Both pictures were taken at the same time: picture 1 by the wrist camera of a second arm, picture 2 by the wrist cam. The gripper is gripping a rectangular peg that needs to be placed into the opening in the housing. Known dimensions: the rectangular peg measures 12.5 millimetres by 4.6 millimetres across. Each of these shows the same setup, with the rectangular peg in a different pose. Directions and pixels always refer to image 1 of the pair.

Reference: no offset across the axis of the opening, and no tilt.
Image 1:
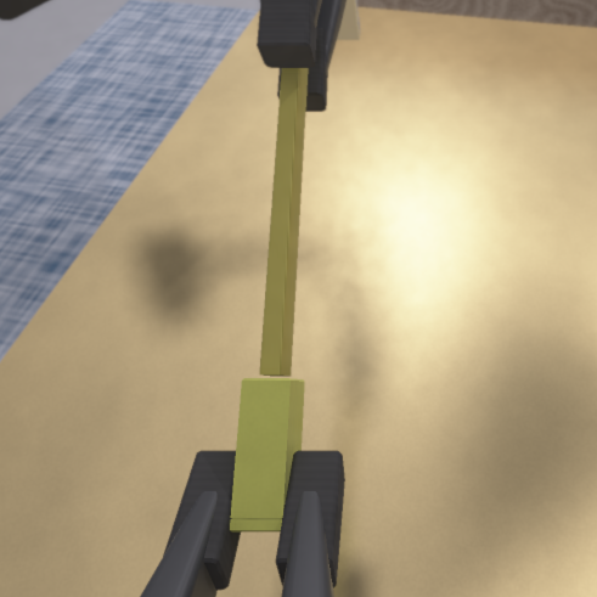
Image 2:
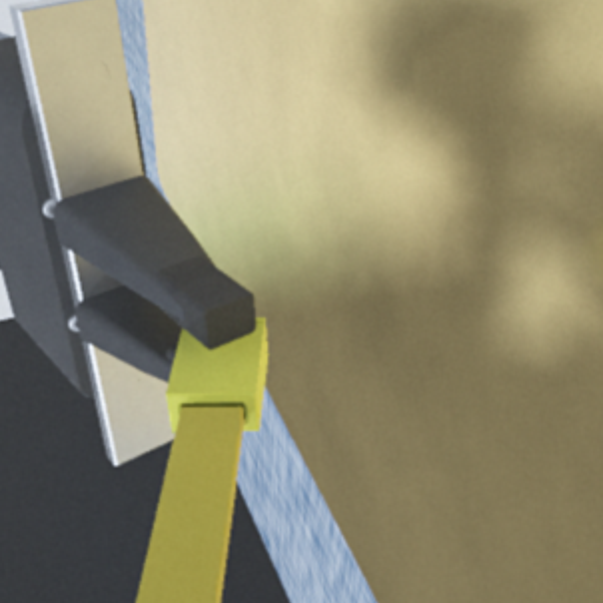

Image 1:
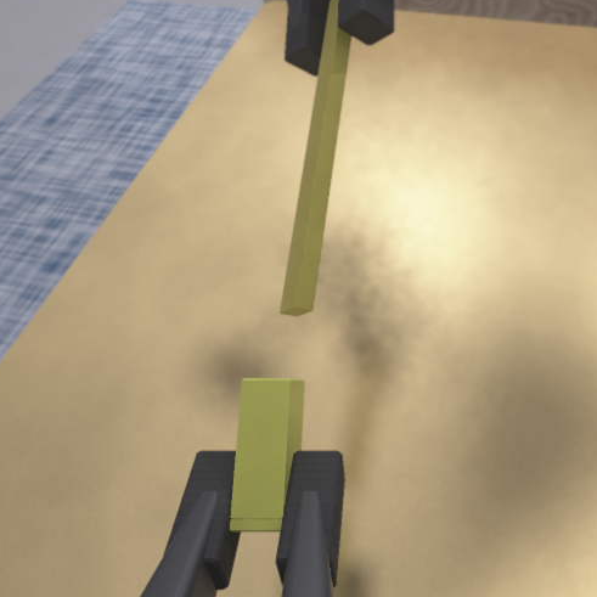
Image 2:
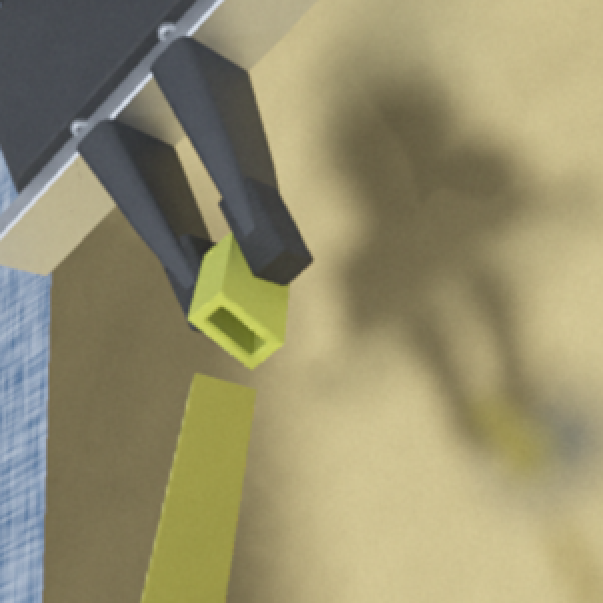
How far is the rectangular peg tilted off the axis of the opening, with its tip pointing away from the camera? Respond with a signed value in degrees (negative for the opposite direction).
-2
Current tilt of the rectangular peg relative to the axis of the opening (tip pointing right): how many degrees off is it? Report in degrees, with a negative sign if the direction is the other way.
-5
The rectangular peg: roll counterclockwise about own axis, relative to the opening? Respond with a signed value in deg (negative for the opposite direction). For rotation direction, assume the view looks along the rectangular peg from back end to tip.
+27
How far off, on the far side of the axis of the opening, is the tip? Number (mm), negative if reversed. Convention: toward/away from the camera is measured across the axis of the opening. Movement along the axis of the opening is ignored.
+0.9
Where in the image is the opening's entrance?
(275, 378)

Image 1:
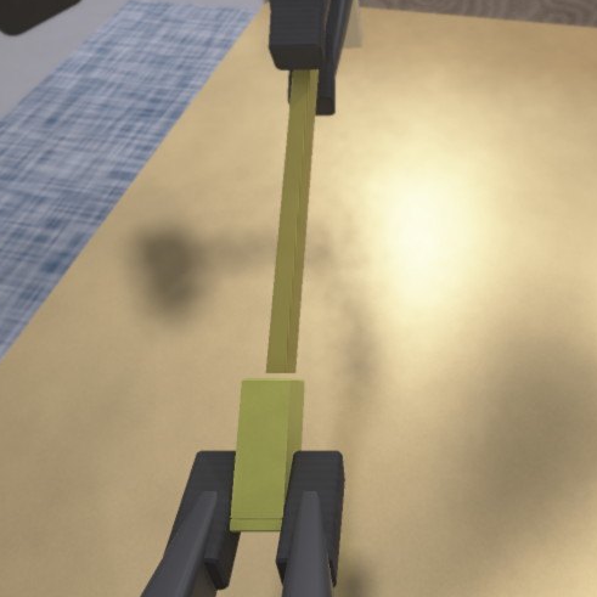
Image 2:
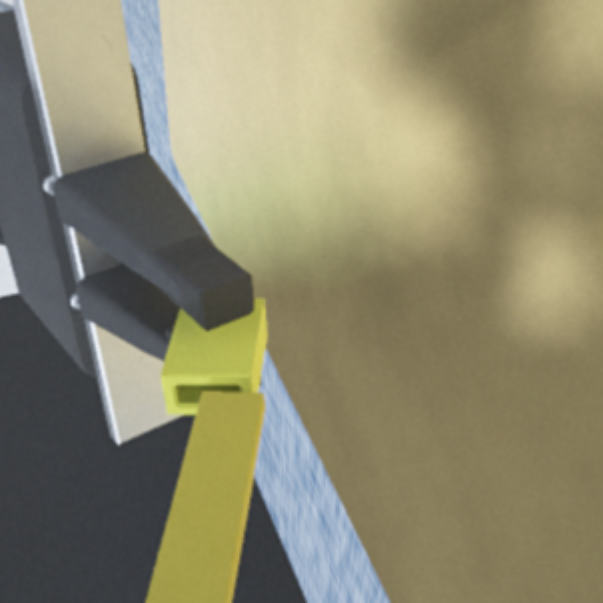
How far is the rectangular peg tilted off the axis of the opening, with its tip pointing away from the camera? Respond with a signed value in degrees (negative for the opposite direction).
+2
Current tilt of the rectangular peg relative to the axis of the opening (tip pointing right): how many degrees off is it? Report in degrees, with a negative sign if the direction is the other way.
-1
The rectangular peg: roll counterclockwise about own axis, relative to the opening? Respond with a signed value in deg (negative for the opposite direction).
0
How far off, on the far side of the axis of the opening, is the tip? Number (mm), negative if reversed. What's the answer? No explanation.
+5.2
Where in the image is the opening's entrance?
(275, 378)
